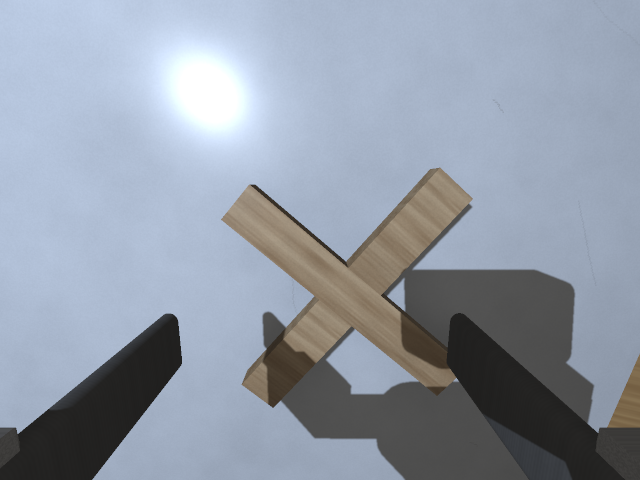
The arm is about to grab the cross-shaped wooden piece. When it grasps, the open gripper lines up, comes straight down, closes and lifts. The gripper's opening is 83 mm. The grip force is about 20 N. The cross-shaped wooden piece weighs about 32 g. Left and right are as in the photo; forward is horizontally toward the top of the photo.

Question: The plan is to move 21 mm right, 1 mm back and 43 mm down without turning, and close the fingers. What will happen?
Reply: It's held firmly, and lifts cleanly.

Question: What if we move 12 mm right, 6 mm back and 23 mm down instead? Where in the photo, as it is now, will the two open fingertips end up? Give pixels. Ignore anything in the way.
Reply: (239, 323) and (450, 323)
